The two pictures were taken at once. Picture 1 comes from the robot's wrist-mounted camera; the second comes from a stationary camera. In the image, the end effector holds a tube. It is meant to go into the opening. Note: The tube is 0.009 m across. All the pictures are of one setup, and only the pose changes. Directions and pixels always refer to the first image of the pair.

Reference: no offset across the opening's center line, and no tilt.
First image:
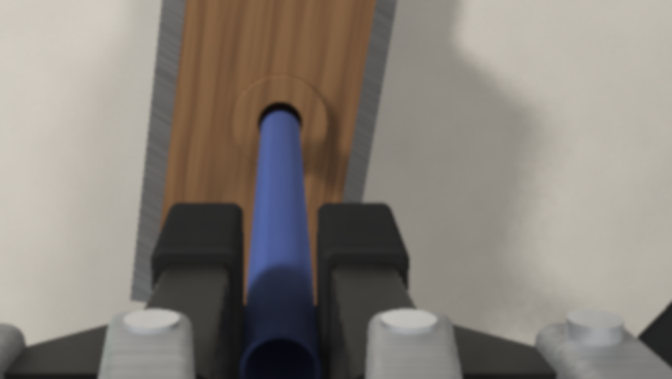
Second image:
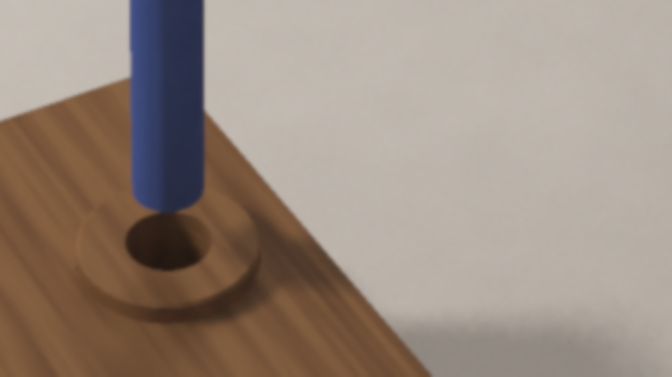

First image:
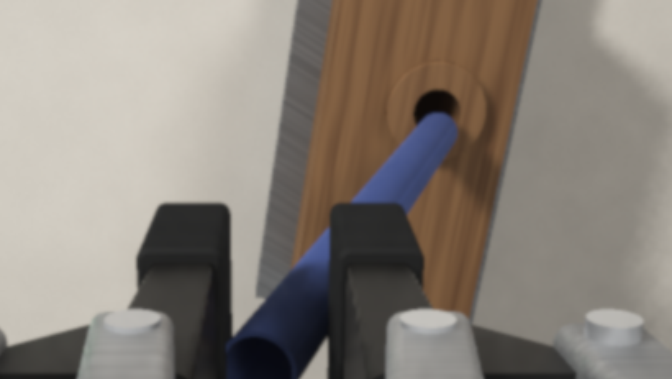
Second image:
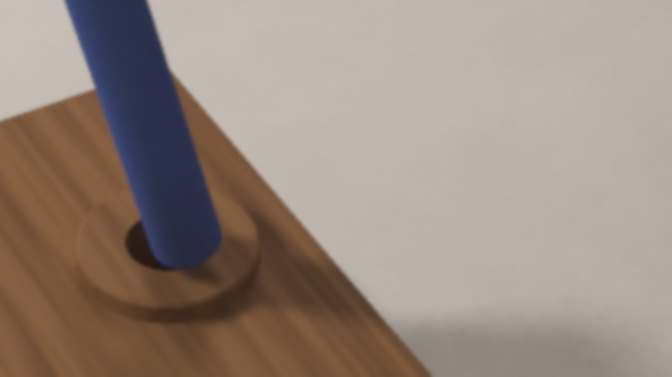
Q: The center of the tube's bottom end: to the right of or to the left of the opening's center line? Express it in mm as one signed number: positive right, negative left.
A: 0.0
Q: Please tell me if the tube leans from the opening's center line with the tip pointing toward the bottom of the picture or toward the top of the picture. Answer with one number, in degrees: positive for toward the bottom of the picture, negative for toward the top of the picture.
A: 0
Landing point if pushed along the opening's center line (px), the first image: (436, 130)
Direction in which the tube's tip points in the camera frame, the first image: [0.26, -0.33, 0.91]

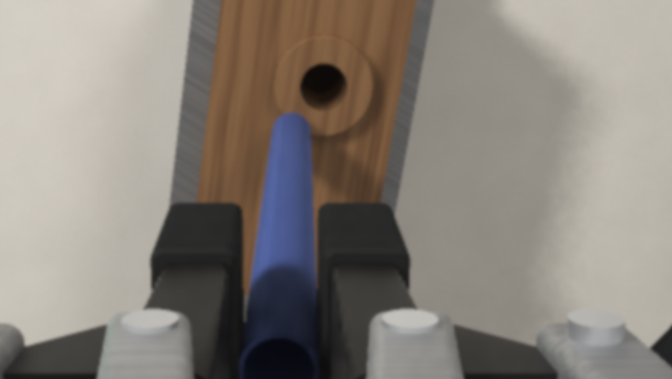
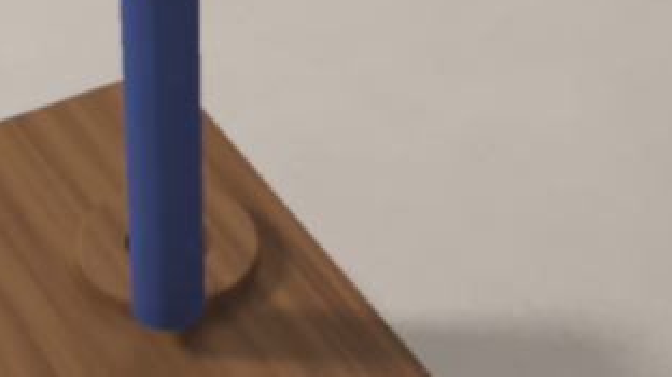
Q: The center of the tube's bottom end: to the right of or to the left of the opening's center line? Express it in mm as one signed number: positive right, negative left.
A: -7.5
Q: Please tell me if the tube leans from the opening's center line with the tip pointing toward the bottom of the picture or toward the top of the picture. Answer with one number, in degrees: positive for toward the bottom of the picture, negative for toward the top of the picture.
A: 0
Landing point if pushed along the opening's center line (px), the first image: (291, 131)
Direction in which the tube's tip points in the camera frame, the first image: [0.02, -0.34, 0.94]

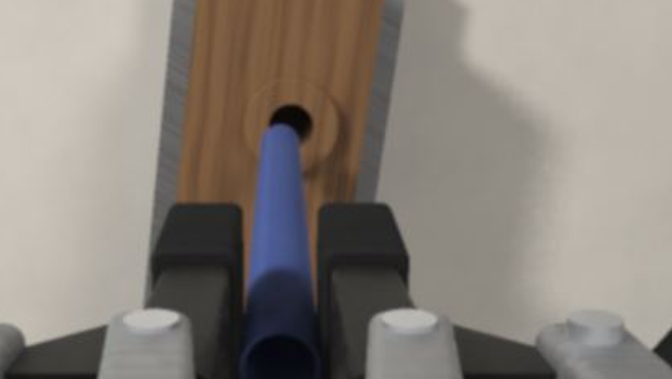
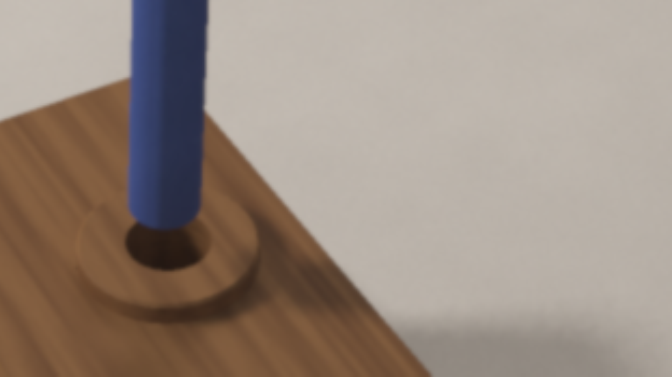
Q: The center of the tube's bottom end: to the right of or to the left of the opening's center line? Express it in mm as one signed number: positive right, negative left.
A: -2.6
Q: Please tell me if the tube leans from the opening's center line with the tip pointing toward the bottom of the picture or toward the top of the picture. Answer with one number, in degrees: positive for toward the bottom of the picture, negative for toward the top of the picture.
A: -3
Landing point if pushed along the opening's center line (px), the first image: (280, 139)
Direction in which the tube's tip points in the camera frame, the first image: [0.00, -0.32, 0.95]

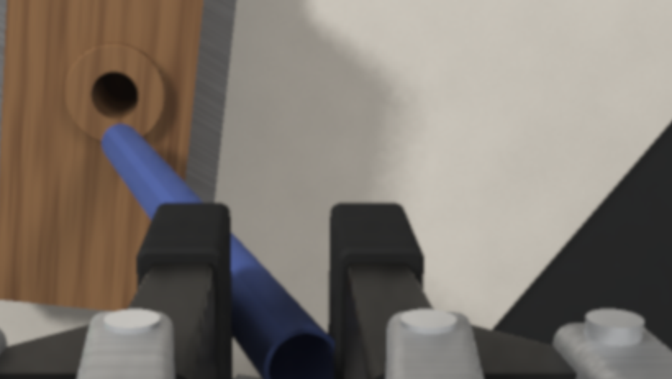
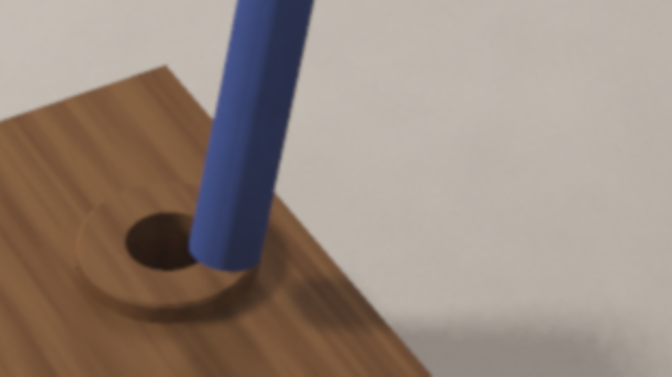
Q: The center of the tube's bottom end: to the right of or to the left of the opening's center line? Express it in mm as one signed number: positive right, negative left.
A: 1.3
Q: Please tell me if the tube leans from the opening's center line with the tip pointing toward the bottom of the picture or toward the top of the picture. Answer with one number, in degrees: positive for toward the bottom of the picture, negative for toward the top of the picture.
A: 1
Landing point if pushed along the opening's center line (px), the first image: (122, 139)
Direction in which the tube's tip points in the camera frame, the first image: [-0.26, -0.31, 0.91]
